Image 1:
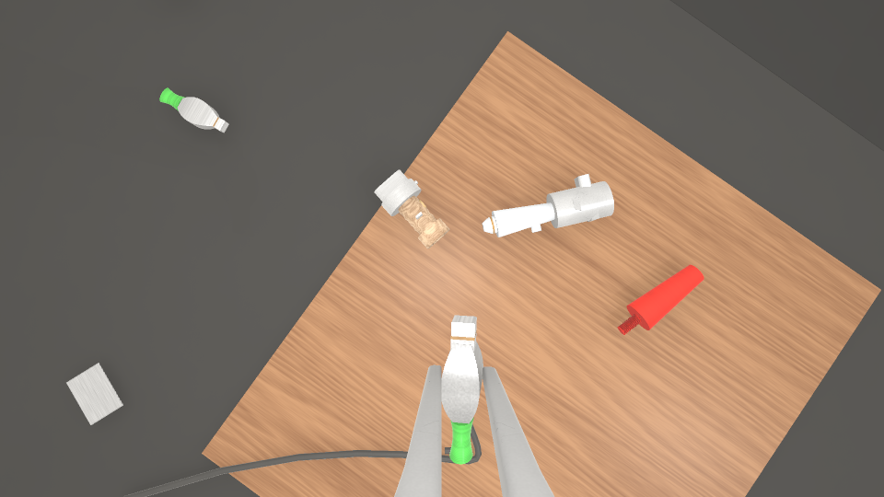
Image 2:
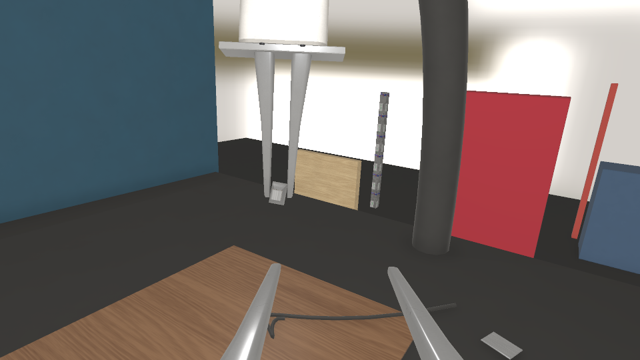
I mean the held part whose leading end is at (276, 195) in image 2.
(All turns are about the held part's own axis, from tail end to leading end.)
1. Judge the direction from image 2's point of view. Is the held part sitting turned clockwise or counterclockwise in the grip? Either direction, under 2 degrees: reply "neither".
clockwise
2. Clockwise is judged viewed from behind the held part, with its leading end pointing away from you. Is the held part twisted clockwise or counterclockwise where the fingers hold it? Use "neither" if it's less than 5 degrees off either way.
counterclockwise
